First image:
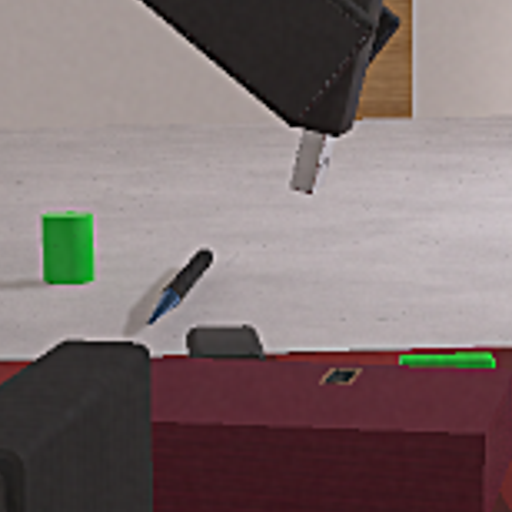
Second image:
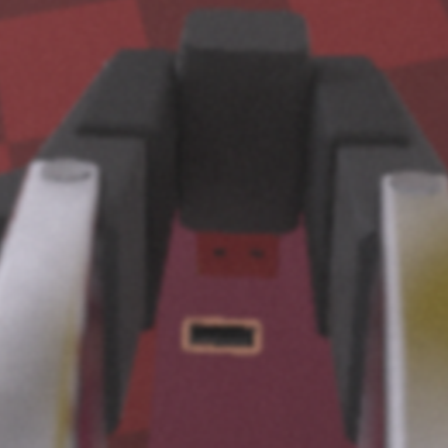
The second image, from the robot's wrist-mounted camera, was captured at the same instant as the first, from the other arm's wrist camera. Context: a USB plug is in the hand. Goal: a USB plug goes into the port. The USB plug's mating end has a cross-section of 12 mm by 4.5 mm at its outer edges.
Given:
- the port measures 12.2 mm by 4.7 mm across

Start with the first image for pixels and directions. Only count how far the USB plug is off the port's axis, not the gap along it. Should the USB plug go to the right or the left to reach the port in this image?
The right
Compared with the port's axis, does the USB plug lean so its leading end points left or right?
Left
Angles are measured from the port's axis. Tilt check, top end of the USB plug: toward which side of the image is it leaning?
Right
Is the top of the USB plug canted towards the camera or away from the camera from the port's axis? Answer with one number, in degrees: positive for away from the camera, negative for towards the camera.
-3
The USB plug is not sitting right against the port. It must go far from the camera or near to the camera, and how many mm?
Far from the camera, by 1.6 mm.
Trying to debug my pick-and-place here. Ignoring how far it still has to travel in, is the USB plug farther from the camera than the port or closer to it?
Closer
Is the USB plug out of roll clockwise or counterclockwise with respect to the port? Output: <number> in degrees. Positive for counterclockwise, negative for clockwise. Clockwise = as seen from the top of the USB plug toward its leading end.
1
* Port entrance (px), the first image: x=341, y=376
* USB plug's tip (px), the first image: x=307, y=187
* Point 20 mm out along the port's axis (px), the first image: x=340, y=276
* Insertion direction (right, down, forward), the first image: [-0.02, 0.98, 0.20]
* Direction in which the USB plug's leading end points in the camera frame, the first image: [-0.26, 0.94, 0.22]
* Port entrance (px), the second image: x=221, y=335
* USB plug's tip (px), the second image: x=237, y=267
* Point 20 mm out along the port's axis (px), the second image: x=221, y=285
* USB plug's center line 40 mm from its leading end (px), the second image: x=245, y=54
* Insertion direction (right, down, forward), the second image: [-0.01, 0.64, 0.77]
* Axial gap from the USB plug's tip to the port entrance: 37.6 mm
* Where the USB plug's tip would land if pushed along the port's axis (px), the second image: x=236, y=365
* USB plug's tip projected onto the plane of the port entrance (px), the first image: x=309, y=378
